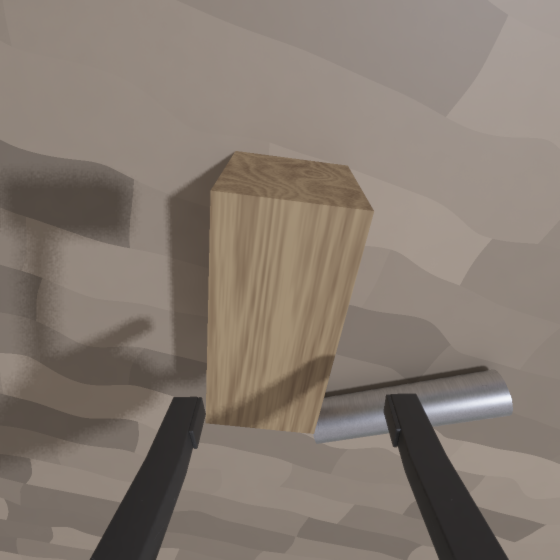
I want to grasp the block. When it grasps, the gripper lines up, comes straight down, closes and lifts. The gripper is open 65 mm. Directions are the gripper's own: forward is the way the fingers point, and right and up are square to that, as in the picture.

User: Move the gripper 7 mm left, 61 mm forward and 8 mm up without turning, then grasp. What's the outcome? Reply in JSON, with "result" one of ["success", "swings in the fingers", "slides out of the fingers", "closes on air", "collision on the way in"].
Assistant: {"result": "success"}
